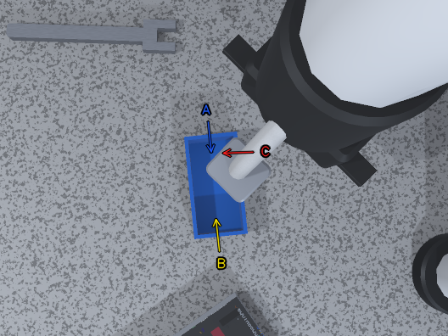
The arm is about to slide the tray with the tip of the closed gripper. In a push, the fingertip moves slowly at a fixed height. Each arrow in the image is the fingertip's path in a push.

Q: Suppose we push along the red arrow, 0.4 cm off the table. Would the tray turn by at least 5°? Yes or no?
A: Yes
